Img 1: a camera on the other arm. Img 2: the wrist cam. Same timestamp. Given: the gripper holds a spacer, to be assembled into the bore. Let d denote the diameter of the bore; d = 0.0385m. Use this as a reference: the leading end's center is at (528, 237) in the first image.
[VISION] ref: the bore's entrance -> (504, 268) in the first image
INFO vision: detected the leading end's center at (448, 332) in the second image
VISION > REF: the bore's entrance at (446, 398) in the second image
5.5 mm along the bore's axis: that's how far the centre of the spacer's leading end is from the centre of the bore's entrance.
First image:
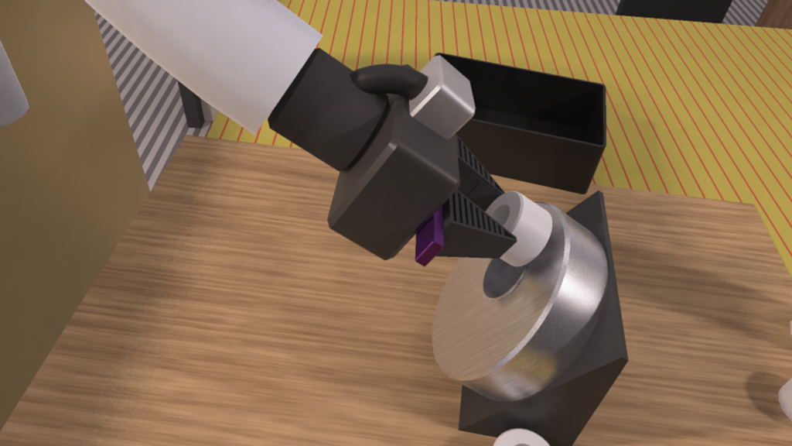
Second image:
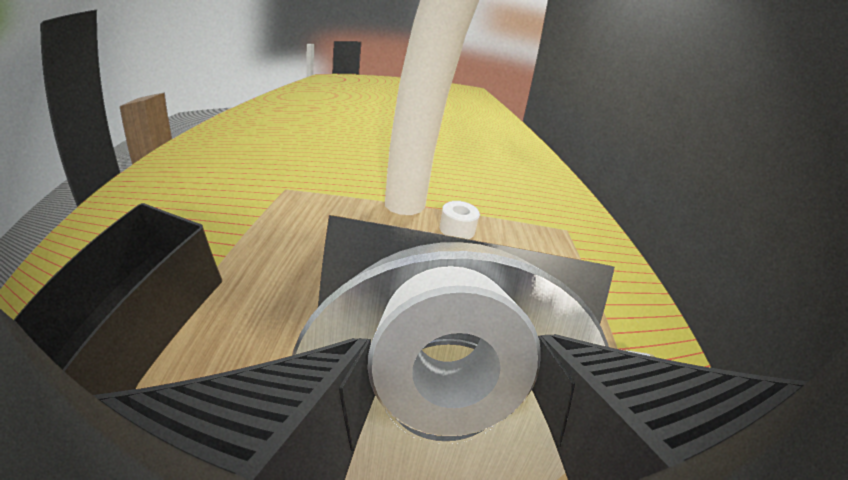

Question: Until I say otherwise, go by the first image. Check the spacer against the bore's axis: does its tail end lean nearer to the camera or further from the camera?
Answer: nearer

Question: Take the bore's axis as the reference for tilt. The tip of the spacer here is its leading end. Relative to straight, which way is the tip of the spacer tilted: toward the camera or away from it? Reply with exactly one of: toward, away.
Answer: away

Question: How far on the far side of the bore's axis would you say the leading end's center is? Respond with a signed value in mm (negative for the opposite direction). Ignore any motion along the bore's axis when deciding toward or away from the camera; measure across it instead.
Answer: -12

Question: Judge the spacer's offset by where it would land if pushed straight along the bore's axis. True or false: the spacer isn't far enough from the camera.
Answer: True

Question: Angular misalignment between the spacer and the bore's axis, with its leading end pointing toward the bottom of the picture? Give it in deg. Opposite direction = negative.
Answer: -1

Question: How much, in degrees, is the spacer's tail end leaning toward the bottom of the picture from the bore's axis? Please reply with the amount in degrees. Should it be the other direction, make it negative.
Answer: 1
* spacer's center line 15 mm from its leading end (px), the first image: (508, 225)
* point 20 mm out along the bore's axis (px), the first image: (478, 252)
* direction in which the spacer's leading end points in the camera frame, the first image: [0.81, 0.48, 0.35]
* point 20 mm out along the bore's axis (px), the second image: (447, 438)
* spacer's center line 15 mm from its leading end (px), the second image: (453, 356)
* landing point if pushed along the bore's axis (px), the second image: (448, 325)
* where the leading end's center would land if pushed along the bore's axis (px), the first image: (535, 242)

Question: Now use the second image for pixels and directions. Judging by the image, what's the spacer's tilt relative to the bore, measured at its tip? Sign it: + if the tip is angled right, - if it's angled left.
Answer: -3°

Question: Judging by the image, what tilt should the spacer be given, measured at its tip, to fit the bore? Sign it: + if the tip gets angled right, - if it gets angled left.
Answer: 3°
